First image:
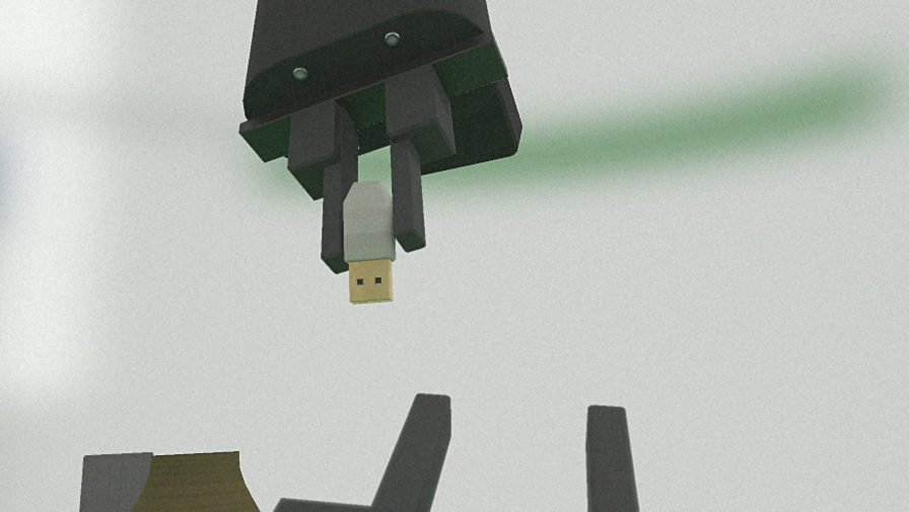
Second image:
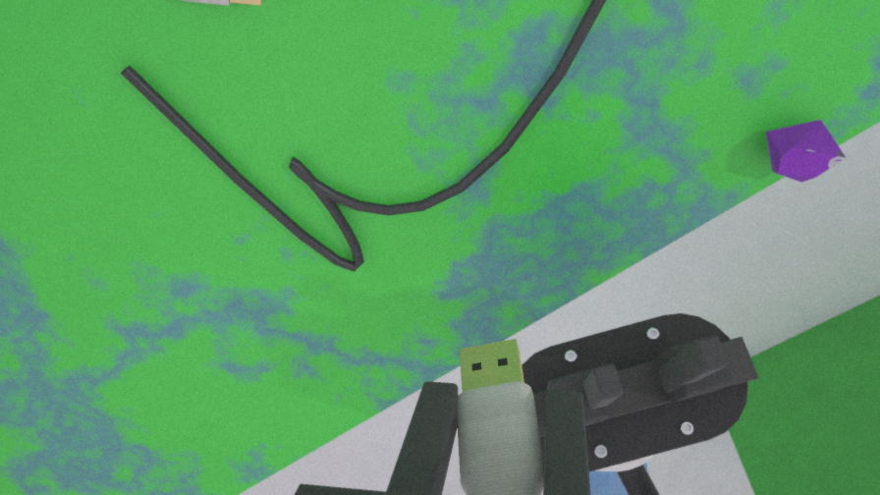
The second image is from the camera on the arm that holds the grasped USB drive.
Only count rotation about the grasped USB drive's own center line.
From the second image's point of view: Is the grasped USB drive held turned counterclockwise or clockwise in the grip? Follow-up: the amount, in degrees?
counterclockwise, 10°
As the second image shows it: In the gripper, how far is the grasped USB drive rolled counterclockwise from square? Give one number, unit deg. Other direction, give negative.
10
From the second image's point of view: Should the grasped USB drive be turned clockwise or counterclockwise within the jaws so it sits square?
clockwise
